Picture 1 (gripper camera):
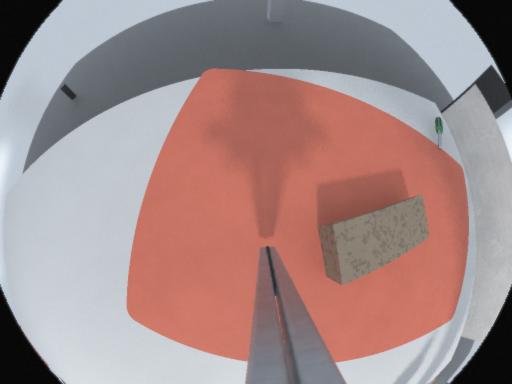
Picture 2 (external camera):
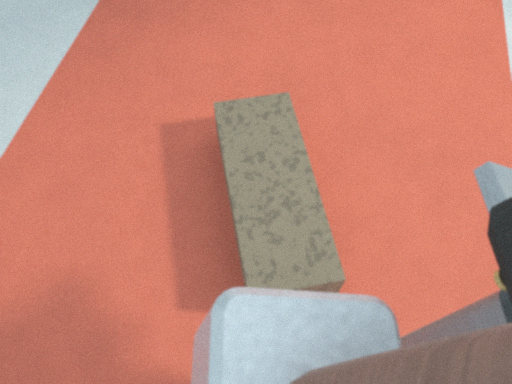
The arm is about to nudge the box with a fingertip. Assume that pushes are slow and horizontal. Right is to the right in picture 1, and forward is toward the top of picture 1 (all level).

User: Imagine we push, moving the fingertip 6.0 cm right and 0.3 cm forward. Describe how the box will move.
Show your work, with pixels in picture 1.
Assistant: The push goes from (267, 250) to (338, 242).
In picture 1, it goes mostly right.
The center of mass is at (383, 233).
The push's line passes through the center of mass.
Pushing right, through the center of mass, slides it with almost no turn.
Answer: It slides along with almost no turn.
